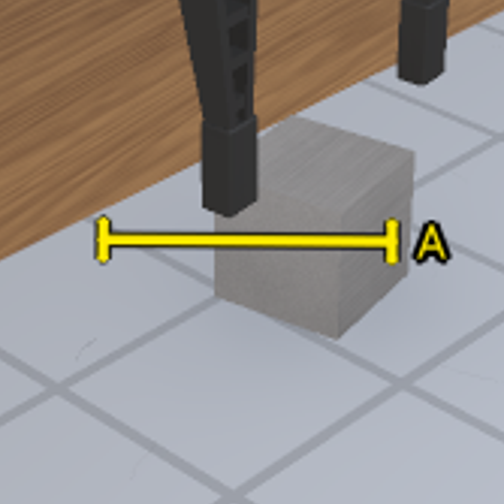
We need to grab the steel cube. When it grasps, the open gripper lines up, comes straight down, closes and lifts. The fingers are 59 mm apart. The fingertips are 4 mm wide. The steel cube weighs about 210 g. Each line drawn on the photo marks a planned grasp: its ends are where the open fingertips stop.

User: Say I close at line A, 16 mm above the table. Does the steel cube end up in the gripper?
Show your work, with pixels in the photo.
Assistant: Open fingertips: (103, 239) and (392, 241)
Way in: clear.
The fingers overlap it by 14 mm from their tips.
They meet a corner or a slope.
That's too steep for friction to hold.
Answer: No
